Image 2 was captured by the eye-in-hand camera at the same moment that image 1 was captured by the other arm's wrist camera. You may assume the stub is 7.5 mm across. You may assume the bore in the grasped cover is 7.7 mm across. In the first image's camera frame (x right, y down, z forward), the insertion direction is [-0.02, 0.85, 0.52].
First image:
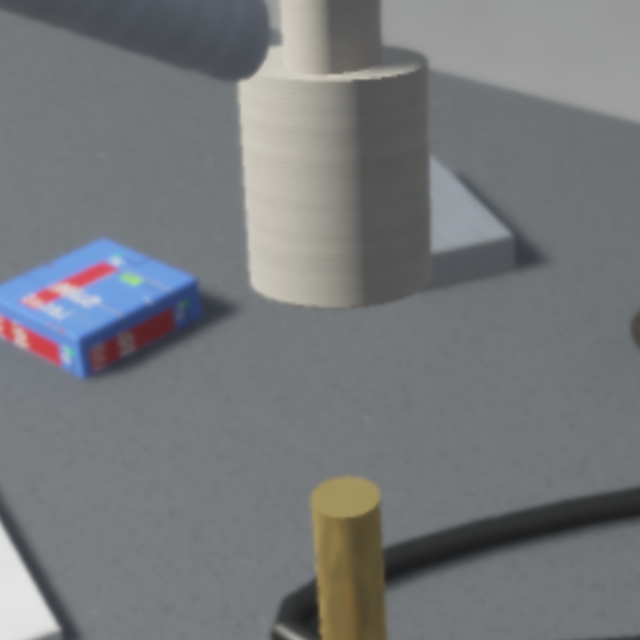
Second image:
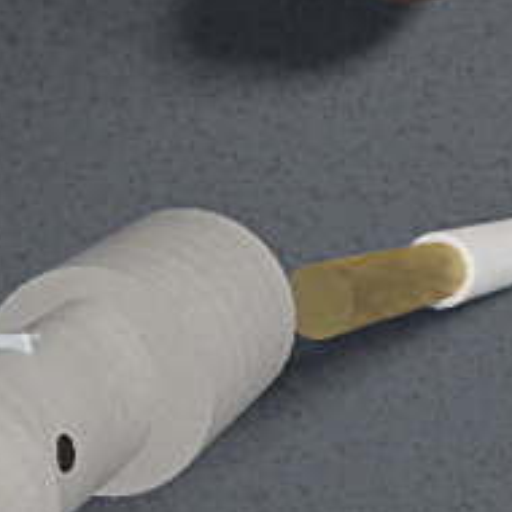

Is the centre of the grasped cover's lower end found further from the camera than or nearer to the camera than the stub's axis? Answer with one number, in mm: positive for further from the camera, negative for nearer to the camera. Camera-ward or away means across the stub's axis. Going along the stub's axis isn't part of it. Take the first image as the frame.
-2.0
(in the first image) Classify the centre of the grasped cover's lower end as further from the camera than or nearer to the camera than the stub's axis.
Nearer
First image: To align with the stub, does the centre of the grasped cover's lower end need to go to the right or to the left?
Left
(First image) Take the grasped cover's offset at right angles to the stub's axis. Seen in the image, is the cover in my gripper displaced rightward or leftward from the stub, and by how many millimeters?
Rightward, 1.1 mm
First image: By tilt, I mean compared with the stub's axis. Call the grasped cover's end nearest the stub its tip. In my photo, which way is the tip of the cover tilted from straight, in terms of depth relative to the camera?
Toward the camera
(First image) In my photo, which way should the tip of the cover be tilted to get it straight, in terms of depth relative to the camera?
Away from the camera
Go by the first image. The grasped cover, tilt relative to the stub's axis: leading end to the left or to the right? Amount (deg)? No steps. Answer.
Left, 1 deg
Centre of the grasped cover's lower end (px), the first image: (342, 278)
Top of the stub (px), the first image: (345, 496)
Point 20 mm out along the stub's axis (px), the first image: (335, 339)
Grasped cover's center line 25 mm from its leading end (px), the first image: (332, 24)
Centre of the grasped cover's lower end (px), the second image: (194, 310)
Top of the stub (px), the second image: (317, 301)
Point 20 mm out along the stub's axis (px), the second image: (247, 319)
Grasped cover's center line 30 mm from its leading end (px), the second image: (50, 418)
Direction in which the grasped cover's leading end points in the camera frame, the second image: [0.10, -0.30, 0.95]
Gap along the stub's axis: 28.1 mm
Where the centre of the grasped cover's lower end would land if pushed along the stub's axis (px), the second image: (300, 286)
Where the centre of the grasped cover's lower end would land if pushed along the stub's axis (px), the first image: (356, 507)
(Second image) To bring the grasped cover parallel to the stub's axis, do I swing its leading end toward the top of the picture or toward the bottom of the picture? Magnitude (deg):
Down, 10 deg
